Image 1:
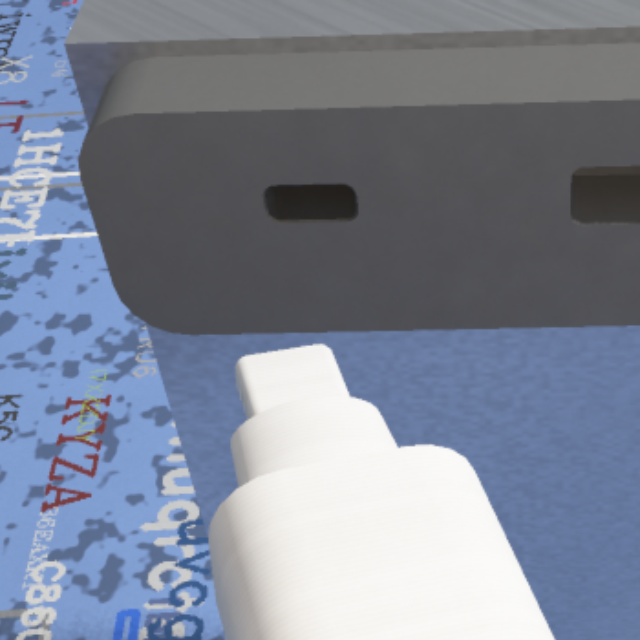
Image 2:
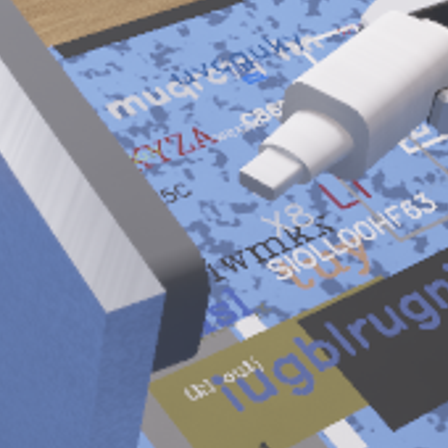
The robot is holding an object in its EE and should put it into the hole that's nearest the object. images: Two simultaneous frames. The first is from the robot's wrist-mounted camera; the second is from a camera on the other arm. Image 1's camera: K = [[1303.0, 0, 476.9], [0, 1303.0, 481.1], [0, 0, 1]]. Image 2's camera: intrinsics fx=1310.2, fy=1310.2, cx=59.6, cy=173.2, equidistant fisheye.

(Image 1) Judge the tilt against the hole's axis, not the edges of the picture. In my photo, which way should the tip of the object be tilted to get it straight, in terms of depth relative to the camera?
Toward the camera
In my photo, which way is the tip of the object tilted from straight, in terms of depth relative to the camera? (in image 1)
Away from the camera
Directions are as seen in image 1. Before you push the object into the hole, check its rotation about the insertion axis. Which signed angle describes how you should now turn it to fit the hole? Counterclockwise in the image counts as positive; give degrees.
+6°
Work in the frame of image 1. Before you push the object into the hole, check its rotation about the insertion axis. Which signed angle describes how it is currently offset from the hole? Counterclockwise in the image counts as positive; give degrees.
-6°
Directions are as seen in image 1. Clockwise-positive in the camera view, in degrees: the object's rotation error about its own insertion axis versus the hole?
6°
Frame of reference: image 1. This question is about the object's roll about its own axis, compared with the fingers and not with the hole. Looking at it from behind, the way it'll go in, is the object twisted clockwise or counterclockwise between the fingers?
clockwise
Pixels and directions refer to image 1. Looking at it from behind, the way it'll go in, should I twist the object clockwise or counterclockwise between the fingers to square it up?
counterclockwise
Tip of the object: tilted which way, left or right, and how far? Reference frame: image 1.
19° to the left
